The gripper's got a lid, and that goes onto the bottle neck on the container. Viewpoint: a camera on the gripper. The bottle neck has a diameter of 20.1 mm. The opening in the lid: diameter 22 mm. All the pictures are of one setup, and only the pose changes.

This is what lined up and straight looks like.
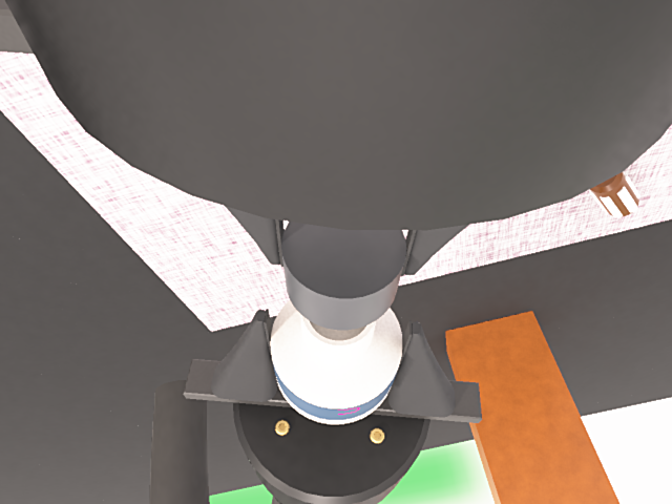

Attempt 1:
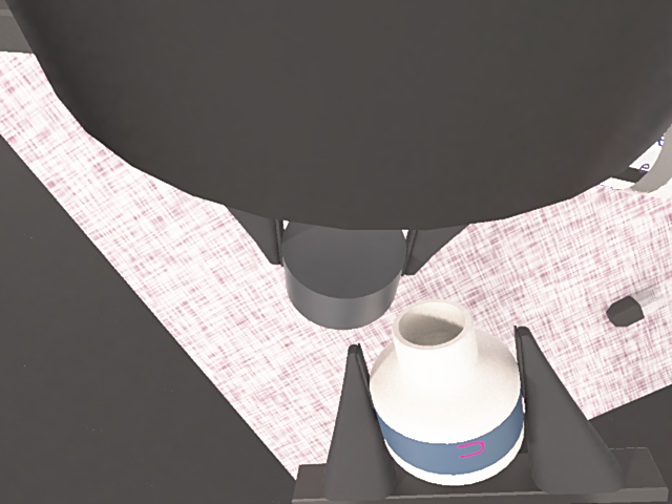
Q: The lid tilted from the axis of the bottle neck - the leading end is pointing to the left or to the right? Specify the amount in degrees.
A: Left, 13°
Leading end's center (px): (341, 279)
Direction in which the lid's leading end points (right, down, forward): [-0.02, 0.57, 0.82]

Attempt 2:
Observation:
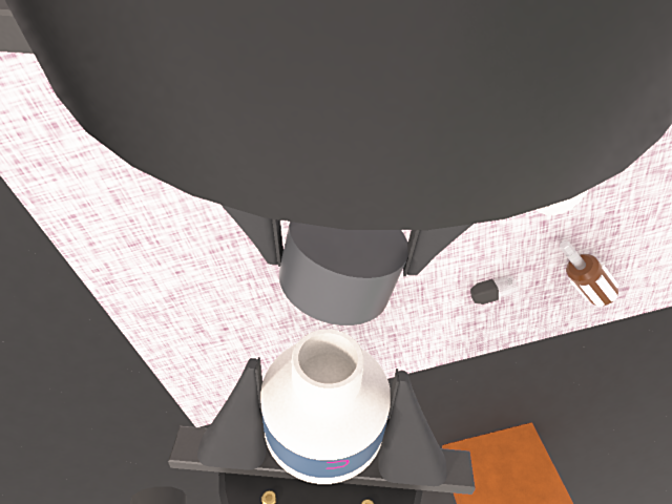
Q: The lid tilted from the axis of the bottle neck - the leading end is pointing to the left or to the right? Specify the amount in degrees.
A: Left, 10°
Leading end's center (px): (334, 282)
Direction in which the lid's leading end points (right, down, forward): [-0.22, 0.75, 0.62]

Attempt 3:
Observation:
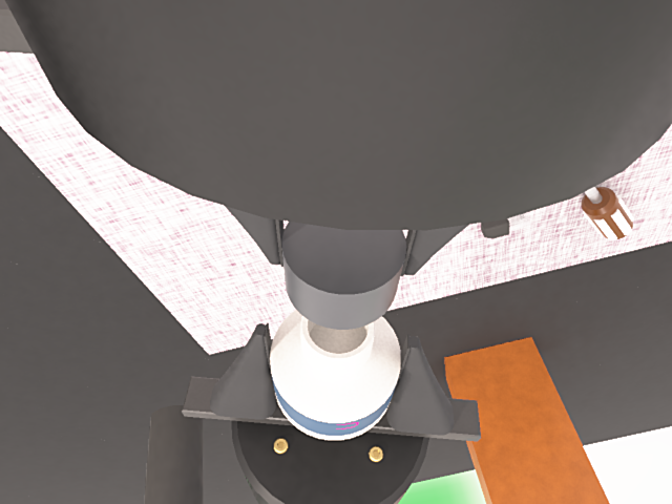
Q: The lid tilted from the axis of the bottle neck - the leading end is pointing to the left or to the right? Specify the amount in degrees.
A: 0°
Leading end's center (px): (341, 280)
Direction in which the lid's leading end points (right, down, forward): [-0.03, 0.61, 0.79]

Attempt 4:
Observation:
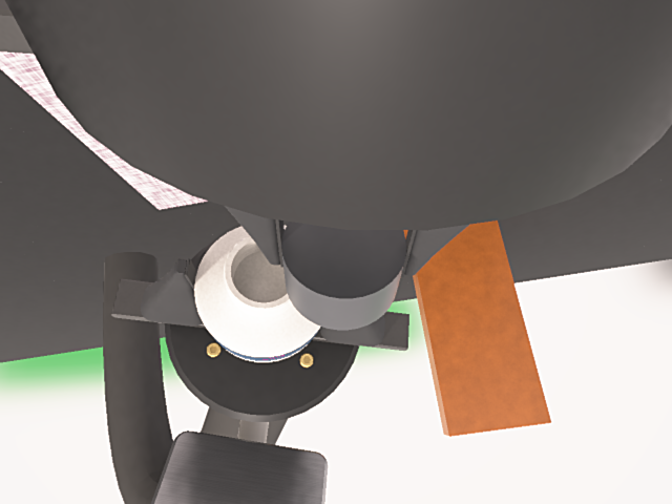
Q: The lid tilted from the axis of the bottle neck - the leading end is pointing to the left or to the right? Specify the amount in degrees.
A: Right, 5°
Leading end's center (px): (341, 279)
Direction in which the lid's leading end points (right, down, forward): [-0.02, 0.57, 0.82]

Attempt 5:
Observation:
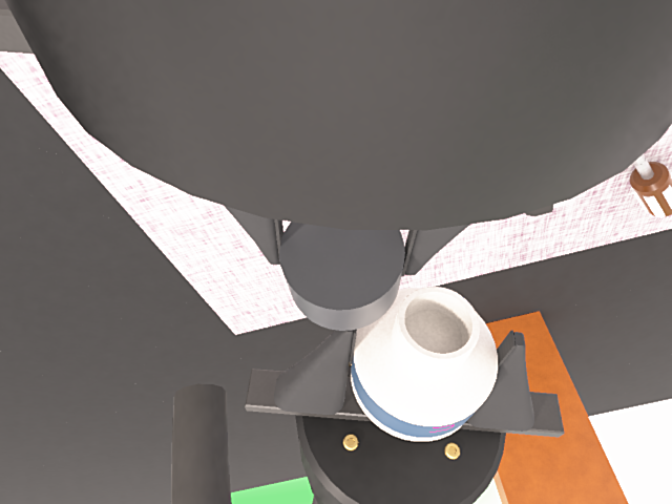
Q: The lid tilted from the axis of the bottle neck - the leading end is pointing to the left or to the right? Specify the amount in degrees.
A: Right, 2°
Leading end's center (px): (344, 276)
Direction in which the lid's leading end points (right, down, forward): [0.06, 0.44, 0.90]

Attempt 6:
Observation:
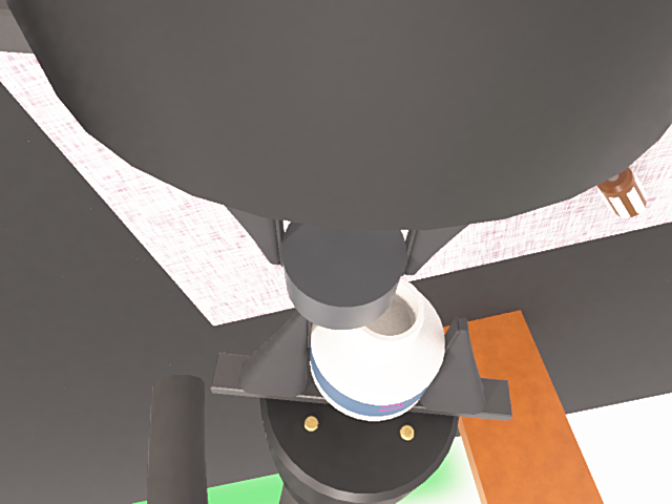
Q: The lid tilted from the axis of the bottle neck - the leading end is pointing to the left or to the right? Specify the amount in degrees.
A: 0°
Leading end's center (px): (341, 277)
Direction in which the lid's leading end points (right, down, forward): [-0.03, 0.47, 0.88]

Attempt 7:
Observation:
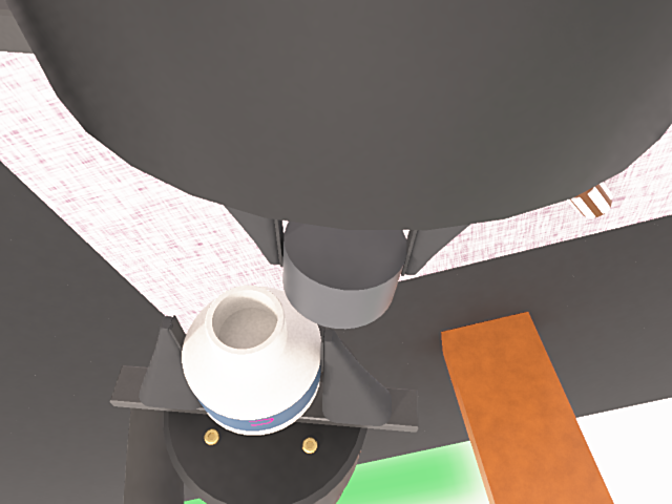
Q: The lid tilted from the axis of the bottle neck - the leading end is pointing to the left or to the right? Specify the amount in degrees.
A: Left, 5°
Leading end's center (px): (338, 280)
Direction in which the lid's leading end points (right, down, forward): [-0.10, 0.65, 0.75]
